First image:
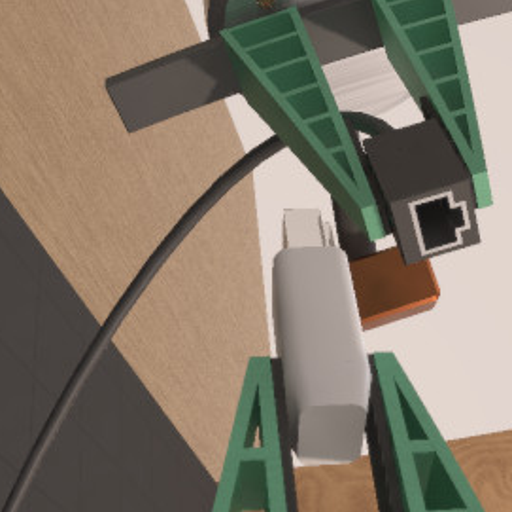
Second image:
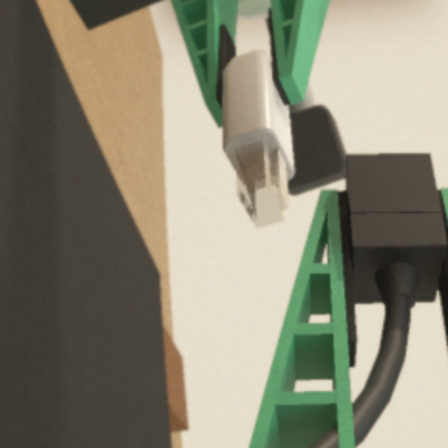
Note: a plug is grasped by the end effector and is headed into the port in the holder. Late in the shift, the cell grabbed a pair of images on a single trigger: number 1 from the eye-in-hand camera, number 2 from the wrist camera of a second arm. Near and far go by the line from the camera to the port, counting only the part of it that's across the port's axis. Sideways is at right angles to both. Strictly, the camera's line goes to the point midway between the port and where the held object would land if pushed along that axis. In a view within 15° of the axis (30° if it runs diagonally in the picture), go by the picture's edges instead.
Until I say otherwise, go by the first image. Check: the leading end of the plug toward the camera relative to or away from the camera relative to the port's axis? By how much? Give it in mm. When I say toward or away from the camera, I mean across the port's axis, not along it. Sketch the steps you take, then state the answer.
Tip at [300, 232], port at [436, 223]
Gap along the axis ≈ 3.2 mm
Pushed straight in, it lands at [297, 222]
Its miss has a component of 47.3 px toward the camera
Scale that way ≈ 4.09 px/mm
Offset = 47.3 / 4.09 = 11.6 mm
Final answer: Toward, 11.6 mm
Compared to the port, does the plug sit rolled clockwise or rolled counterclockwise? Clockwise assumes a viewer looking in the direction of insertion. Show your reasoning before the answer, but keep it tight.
Across its tip, its midline runs from [276, 233] to [323, 232]
Matched to the port, that would run from [277, 239] to [322, 226]
So it's rolled about 18° clockwise
Final answer: Clockwise
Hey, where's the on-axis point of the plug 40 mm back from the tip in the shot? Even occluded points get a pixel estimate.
[324, 389]
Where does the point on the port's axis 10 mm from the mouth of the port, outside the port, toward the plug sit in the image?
[450, 254]
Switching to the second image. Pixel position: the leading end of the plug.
[261, 208]
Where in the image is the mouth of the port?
[385, 182]
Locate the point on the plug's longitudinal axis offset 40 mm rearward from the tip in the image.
[256, 94]
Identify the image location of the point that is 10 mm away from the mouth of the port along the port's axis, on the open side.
[381, 149]
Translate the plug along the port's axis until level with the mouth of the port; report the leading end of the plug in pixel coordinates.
[260, 220]
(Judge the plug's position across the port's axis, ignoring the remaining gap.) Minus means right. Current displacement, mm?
26.0 mm
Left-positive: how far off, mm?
26.0 mm
